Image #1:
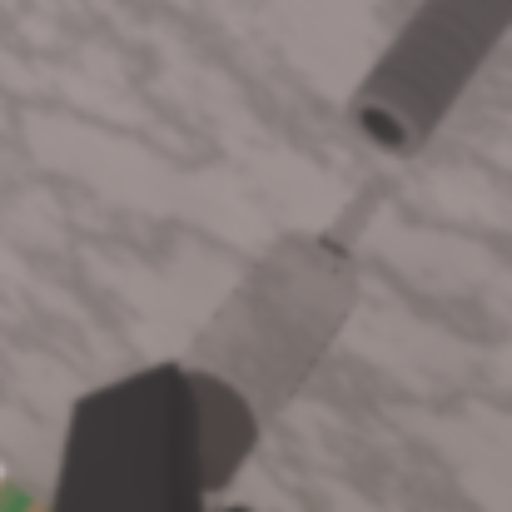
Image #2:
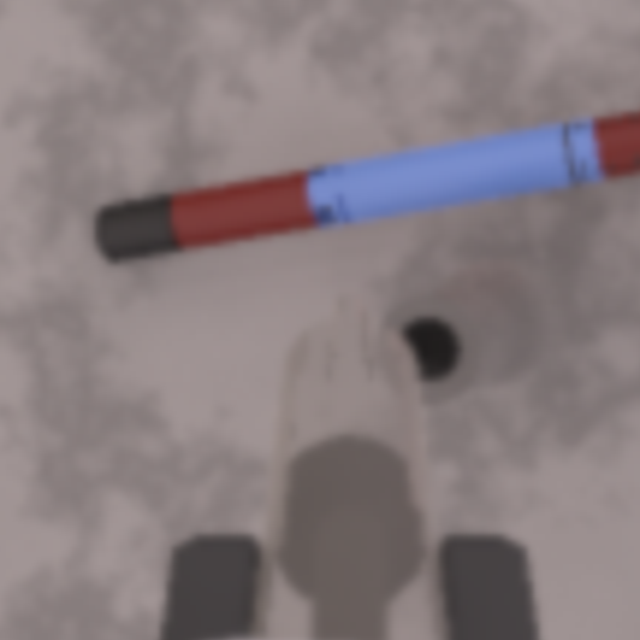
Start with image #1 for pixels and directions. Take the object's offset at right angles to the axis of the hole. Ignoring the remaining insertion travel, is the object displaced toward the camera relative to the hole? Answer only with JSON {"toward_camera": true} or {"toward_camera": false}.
{"toward_camera": false}
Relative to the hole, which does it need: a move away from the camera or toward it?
toward
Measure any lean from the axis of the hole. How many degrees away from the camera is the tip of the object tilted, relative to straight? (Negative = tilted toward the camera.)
20°
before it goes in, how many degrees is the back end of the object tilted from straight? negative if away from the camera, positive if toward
+20°
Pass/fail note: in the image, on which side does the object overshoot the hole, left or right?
Right
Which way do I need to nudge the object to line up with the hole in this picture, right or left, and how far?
Left, 4.2 mm
